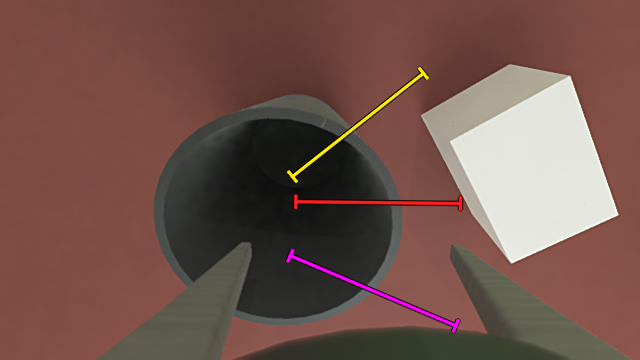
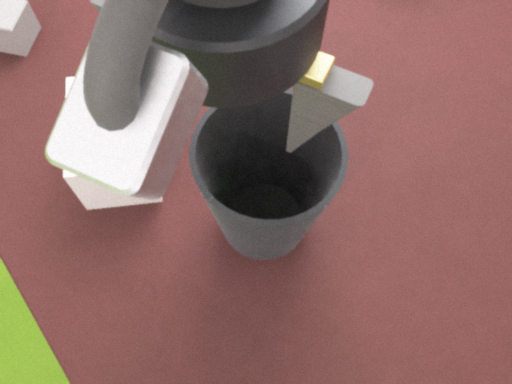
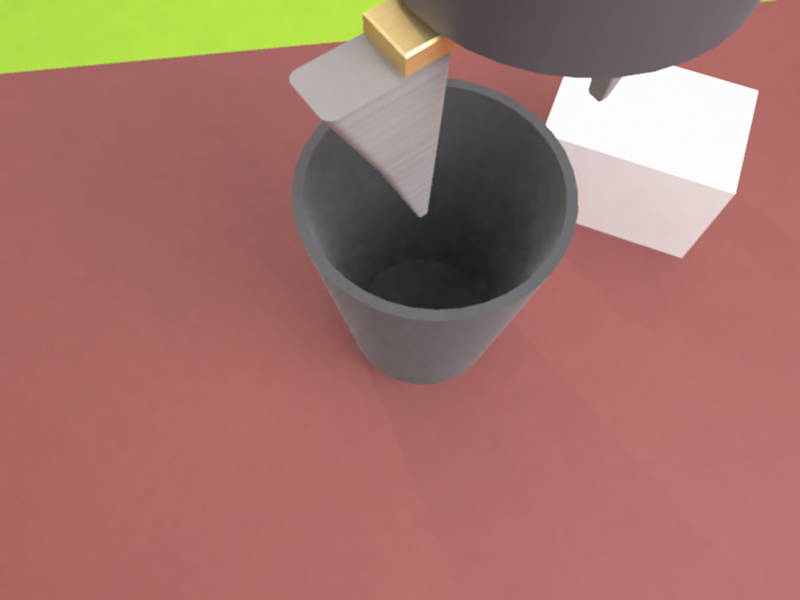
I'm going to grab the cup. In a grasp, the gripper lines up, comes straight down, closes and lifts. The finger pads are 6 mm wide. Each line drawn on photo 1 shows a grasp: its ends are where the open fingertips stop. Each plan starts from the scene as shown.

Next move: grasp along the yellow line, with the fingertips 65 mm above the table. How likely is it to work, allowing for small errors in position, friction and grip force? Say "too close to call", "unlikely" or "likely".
likely

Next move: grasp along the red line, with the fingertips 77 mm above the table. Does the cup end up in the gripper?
Yes.

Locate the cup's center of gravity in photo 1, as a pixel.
[291, 173]
